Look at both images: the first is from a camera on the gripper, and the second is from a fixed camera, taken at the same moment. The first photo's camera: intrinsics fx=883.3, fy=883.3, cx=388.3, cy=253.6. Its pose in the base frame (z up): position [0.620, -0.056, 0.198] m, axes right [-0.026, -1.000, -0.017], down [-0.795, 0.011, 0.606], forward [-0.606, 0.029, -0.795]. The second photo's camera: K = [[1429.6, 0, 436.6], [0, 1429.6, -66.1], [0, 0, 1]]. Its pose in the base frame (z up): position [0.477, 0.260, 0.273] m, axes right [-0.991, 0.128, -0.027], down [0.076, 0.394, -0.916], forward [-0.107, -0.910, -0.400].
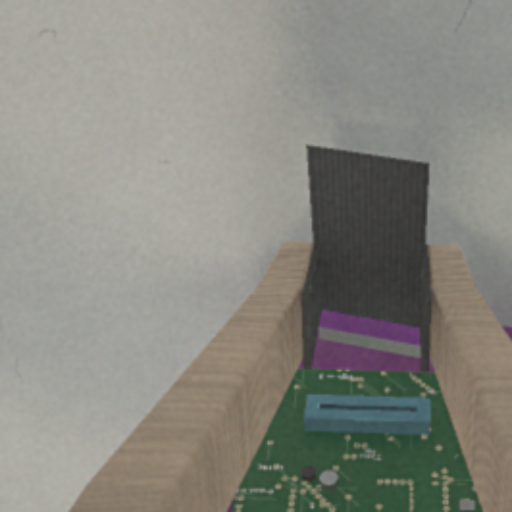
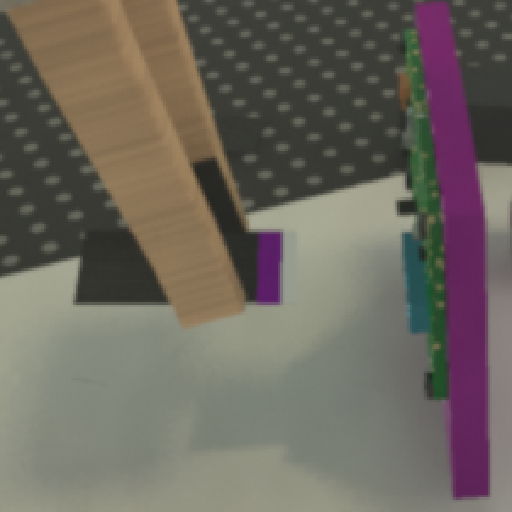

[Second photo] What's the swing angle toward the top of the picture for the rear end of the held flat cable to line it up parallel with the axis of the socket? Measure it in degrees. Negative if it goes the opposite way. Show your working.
Tip at (297, 266)
50 mm back along its center line: (99, 266)
If it were straight, that would be at (100, 279)
The difference has a component of 12.9 px toward the top of the picture
At about 4.04 px/mm, that's 12.9 / 4.04 = 3.2 mm
Its rear end leans asin(3.2 / 50) = 4° that way, so its tip points toward the bottom of the picture
Answer: -4
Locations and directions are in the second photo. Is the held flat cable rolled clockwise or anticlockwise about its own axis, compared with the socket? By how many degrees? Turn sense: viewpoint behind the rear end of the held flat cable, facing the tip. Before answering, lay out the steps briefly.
Across its tip, its midline runs from (297, 301) to (297, 232)
Matched to the socket, that would run from (298, 294) to (297, 239)
So it's rolled about 13° clockwise
Answer: clockwise, 13°
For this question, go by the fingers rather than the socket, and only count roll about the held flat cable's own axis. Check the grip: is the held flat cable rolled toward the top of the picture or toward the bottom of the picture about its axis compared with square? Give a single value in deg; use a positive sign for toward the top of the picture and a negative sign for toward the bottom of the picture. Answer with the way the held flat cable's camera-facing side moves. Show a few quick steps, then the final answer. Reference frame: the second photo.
Across its tip, its midline runs from (297, 301) to (297, 232)
Square in the fingers, that would run from (298, 294) to (297, 239)
So it's rolled about 13° toward the bottom of the picture
Answer: -13
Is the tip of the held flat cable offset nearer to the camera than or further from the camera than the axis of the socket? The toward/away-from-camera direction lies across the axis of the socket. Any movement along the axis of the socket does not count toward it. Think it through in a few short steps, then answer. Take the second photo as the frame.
The second photo: tip at (297, 266), socket at (405, 281)
The first photo: tip at (369, 347), socket at (367, 407)
Let g be the gap along the axis, d the offset away from the second photo's camera, and s the offset downward in the second photo
s ≈ -5.6 mm
In the second photo it looks 27.3 mm out along the axis: 1.0 g + 0.02 d = 27.3
In the first photo it looks 0.1 mm across the axis (right is positive): 0.81 d - 0.58 s = 0.1
Solving: g = 27.4 mm, d = -3.9 mm
Answer: nearer
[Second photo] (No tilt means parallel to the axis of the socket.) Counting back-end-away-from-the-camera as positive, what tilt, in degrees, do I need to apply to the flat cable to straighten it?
4 degrees
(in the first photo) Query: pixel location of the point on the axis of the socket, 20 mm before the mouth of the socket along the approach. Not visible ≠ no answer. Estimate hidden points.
(369, 350)
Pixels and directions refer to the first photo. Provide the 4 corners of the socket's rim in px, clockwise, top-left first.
(319, 403), (416, 406), (416, 410), (318, 407)
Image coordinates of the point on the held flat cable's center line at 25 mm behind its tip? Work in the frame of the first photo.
(368, 269)
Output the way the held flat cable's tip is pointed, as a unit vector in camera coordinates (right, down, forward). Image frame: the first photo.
[-0.01, 0.74, 0.68]
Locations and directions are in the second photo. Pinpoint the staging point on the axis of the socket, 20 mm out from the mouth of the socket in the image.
(328, 286)
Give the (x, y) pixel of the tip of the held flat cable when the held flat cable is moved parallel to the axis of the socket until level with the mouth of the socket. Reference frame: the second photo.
(404, 258)
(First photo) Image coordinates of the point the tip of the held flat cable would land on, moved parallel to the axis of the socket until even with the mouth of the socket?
(368, 427)
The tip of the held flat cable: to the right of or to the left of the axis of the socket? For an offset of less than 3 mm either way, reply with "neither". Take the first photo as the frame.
neither
